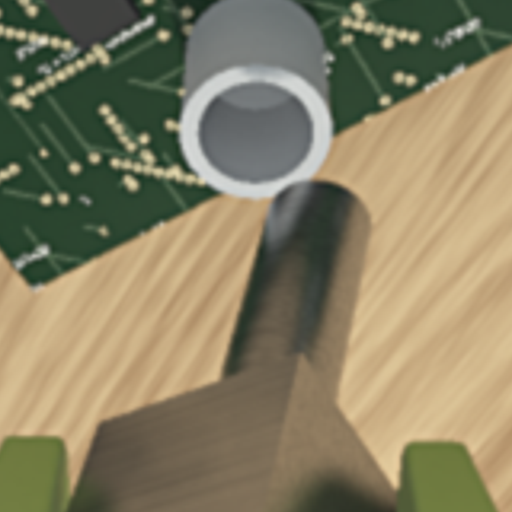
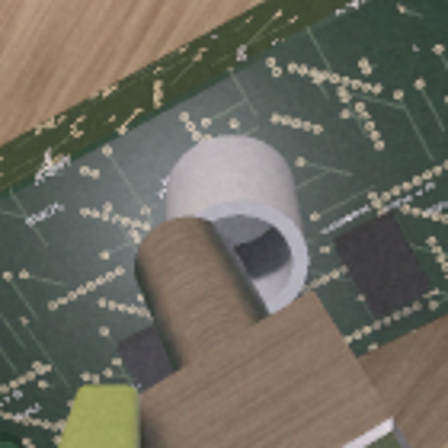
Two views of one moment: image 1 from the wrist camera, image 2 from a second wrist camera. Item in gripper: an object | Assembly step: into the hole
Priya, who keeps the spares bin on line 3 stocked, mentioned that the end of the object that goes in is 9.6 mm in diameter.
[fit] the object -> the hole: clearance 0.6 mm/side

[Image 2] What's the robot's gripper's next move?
Swing the object's tail end 10° to the left and 2° further from the camera, pivoting on its leading end. Shift the object 5.2 mm to the right and 5.0 mm further from the camera. Then guide it straight in.
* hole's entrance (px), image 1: (255, 133)
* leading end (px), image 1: (319, 223)
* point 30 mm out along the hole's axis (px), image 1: (256, 320)
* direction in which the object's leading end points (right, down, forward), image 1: [0.19, -0.63, 0.75]
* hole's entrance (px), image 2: (238, 264)
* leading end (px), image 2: (184, 263)
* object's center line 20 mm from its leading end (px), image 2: (231, 359)
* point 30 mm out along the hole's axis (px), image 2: (255, 425)
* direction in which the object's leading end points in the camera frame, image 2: [-0.17, -0.48, 0.86]
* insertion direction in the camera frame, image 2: [0.00, -0.53, 0.85]
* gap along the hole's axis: 8.7 mm
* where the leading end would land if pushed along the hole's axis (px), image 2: (182, 223)
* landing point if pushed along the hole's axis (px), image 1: (315, 175)
